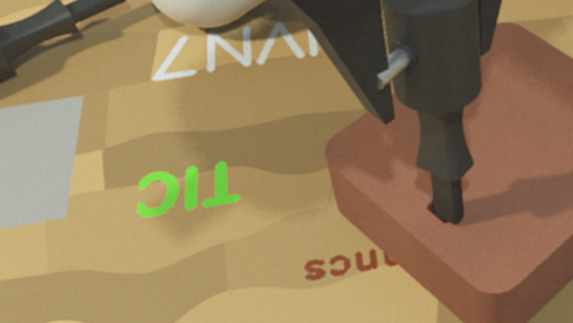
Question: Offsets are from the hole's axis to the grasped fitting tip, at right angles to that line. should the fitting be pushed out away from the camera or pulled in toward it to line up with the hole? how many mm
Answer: pushed out away from the camera, 2 mm

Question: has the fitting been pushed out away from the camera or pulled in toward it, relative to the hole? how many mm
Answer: pulled in toward the camera, 2 mm

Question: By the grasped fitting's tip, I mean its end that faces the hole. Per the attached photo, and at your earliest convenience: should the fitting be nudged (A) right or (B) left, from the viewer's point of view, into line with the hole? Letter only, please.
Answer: B

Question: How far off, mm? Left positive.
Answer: -1 mm

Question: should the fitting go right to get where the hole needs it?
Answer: no

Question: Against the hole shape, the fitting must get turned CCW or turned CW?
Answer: CW

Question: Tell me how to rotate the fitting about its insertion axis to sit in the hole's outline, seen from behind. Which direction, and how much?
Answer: Clockwise, 12 degrees

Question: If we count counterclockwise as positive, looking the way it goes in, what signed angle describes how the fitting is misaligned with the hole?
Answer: 12°

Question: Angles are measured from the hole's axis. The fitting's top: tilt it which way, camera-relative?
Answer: Toward the camera.
